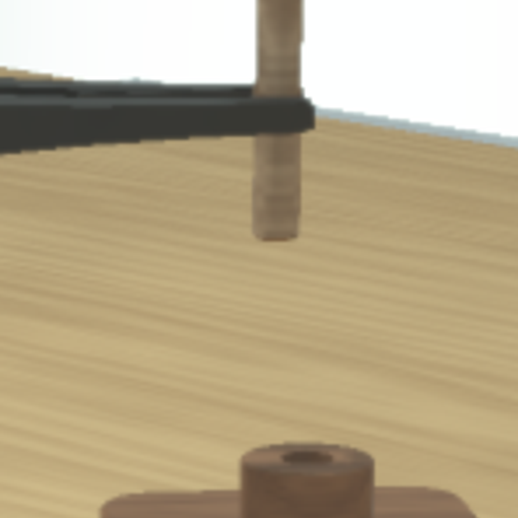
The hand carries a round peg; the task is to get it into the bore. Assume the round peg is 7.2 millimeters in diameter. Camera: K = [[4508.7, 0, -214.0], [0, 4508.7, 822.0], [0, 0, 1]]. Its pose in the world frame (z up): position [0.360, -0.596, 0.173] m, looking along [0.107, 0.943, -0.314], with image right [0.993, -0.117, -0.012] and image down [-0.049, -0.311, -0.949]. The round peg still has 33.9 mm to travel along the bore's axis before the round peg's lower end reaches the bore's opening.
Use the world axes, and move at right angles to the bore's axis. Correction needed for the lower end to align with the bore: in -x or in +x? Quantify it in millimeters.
+x, 5.4 mm
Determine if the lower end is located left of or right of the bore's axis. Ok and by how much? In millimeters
Left, 5.6 mm
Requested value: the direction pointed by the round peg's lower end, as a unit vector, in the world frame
[0.00, -0.02, -1.00]
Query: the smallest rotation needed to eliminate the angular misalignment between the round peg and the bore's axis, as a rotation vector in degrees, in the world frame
[1, 0, 0]
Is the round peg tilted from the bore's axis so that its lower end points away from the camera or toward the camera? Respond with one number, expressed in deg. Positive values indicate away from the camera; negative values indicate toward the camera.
-1
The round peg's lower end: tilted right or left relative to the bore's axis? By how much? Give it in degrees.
0 degrees
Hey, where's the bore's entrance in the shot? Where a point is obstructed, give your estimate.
(307, 457)
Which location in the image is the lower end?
(275, 238)
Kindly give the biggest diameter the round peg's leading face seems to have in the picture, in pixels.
39 px
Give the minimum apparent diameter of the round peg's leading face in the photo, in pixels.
7 px
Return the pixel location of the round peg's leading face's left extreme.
(256, 237)
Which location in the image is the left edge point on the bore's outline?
(280, 457)
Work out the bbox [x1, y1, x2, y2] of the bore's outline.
[280, 451, 335, 464]
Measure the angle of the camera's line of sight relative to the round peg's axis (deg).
80 degrees
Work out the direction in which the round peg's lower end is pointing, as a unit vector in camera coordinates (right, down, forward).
[0.01, 0.95, 0.30]
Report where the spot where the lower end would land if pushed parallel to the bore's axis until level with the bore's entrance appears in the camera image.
(270, 457)
